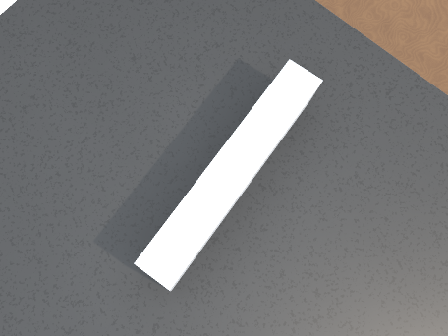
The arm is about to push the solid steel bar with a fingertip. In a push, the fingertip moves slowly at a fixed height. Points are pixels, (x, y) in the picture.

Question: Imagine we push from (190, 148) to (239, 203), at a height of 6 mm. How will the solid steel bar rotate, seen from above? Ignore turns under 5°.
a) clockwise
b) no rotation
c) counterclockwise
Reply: c
